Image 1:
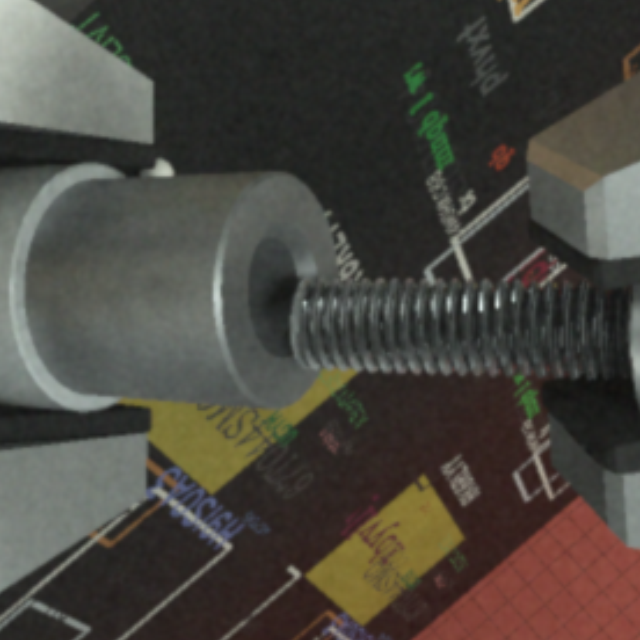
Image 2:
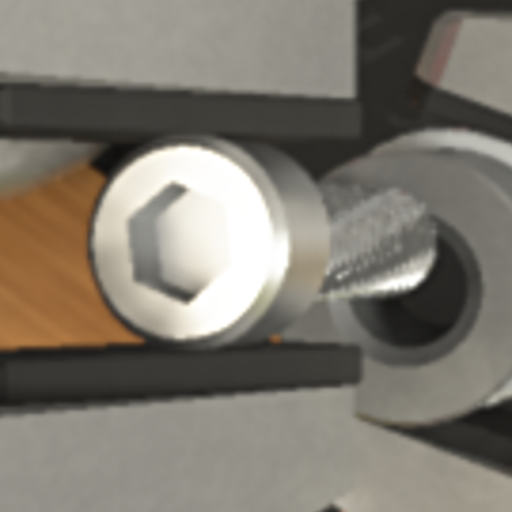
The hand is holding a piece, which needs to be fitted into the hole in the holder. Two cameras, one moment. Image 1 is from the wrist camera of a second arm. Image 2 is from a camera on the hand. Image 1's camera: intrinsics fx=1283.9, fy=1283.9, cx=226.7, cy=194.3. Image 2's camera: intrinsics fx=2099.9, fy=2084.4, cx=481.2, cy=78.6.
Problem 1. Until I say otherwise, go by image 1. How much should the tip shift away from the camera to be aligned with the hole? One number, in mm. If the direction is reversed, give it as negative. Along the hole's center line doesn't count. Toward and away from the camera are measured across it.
-2.3

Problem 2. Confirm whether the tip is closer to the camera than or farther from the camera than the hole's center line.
farther

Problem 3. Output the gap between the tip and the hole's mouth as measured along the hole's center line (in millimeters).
0.7

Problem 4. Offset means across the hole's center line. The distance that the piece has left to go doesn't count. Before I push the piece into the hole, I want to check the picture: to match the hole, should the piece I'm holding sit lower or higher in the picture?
higher

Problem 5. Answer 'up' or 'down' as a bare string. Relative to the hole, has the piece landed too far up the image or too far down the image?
down

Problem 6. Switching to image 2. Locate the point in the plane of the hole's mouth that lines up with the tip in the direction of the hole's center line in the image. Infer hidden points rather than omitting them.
x=388, y=240

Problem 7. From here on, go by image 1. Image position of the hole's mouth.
x=284, y=289

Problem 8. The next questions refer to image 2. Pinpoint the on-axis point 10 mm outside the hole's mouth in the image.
x=379, y=300

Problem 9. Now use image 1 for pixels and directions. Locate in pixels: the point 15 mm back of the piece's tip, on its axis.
x=477, y=327

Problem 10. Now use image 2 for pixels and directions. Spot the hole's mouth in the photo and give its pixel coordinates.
x=404, y=288

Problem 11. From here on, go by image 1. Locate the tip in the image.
x=305, y=323

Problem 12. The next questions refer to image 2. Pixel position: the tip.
x=387, y=241

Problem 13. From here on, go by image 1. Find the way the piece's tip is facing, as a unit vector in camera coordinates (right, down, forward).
[-0.91, 0.02, 0.41]

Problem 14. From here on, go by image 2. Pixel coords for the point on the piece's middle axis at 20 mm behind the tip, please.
x=282, y=241

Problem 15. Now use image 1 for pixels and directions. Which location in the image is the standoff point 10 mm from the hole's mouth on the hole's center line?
x=390, y=291

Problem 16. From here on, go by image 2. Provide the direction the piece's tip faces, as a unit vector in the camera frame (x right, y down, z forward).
[0.29, 0.07, 0.96]

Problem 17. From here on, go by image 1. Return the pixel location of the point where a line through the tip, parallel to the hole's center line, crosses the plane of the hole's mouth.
x=297, y=323

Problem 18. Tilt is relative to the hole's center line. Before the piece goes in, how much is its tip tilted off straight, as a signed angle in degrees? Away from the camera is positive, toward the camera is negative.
-9°

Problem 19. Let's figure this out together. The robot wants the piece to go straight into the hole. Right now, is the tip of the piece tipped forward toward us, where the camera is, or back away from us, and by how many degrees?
Forward toward us, 9 degrees.

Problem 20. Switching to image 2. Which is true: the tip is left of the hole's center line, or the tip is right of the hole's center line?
left

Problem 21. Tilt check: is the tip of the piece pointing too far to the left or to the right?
right

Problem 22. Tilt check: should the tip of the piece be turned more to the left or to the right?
left
